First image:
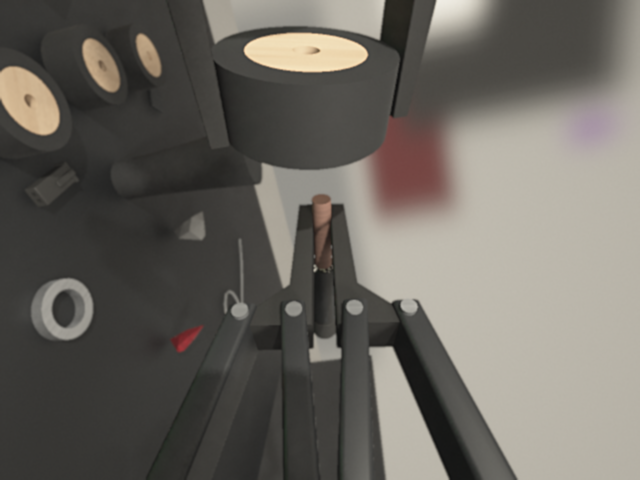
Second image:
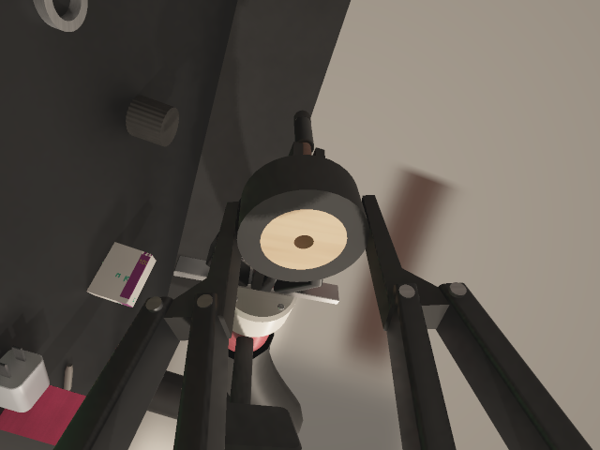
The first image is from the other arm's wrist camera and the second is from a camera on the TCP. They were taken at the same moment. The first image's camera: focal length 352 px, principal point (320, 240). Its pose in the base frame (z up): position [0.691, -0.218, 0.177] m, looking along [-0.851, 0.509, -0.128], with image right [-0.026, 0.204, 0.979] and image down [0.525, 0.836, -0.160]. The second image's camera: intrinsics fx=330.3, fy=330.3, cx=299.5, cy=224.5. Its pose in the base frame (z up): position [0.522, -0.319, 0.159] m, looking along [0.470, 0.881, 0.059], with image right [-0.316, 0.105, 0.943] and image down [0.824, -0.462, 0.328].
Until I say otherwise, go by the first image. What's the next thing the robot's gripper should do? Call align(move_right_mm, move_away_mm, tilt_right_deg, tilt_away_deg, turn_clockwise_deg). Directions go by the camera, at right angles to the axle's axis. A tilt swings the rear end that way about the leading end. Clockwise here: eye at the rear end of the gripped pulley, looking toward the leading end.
align(4.3, -0.4, -4, 5, 0)
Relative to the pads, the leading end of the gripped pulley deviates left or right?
Left
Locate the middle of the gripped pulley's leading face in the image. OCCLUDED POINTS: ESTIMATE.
(305, 127)
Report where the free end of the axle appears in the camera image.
(321, 199)
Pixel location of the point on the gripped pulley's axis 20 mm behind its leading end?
(306, 57)
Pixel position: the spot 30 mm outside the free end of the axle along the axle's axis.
(319, 114)
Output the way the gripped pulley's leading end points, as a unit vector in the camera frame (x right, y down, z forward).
[-0.04, 0.72, 0.69]
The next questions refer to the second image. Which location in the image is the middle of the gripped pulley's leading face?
(300, 204)
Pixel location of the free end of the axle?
(307, 176)
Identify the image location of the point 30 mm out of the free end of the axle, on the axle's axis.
(310, 212)
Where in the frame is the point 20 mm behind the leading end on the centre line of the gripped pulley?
(303, 238)
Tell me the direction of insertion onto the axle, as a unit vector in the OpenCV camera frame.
[-0.03, -0.62, 0.78]
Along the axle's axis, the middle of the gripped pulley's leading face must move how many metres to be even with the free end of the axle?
0.026 m
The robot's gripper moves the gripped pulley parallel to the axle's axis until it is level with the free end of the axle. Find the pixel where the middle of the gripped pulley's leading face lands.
(298, 173)
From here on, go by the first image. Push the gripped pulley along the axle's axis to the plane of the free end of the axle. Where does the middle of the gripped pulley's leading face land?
(309, 198)
